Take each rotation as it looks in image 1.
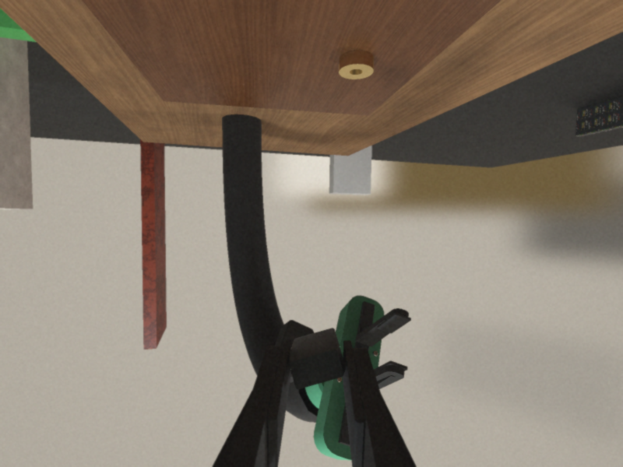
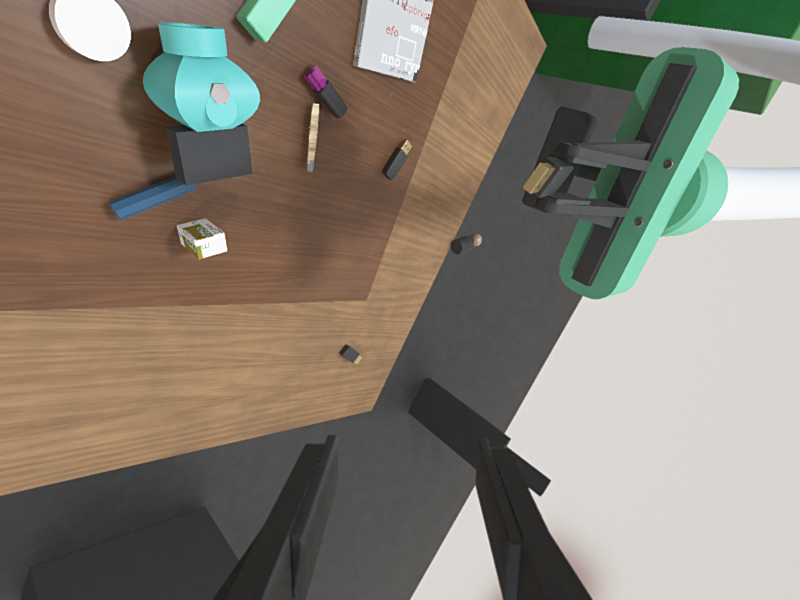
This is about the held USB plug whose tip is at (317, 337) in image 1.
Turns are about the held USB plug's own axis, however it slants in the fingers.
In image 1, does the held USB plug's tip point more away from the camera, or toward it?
Away

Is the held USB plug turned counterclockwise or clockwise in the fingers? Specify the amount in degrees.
Counterclockwise, 17 deg

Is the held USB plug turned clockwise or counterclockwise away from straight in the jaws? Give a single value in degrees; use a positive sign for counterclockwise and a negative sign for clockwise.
17

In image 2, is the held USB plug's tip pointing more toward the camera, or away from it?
Toward
